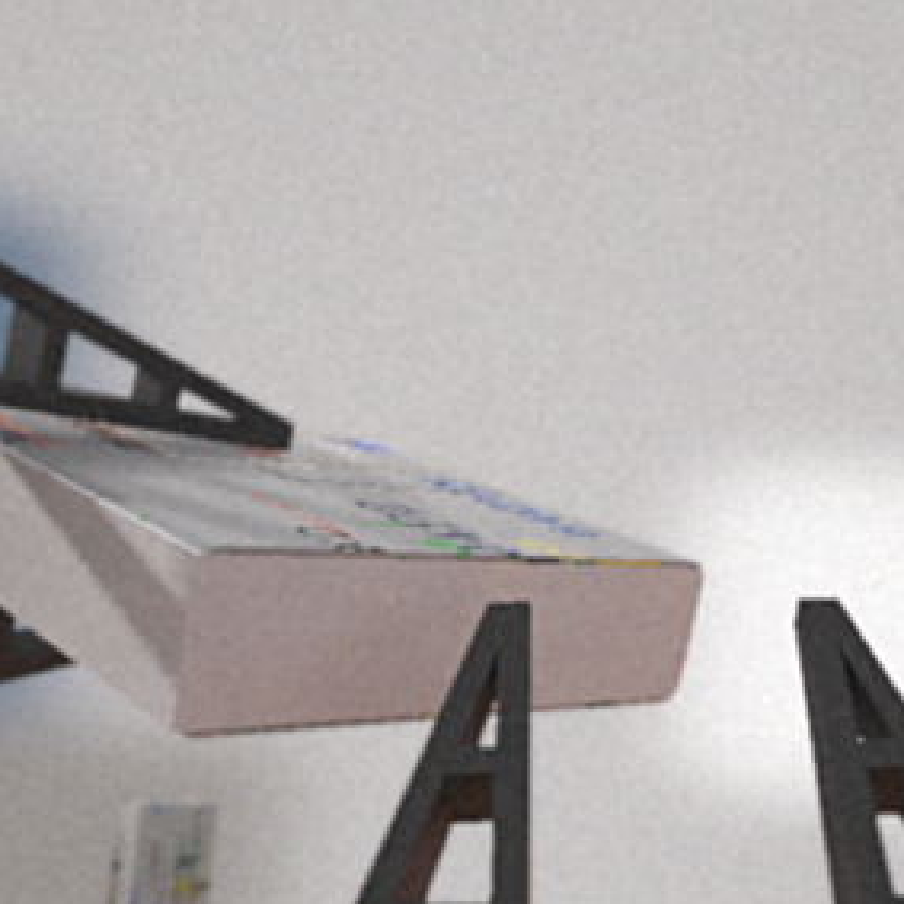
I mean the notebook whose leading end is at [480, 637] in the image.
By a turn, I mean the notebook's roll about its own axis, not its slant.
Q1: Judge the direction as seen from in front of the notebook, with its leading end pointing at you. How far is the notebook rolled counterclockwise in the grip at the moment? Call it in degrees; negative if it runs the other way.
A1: 4.2
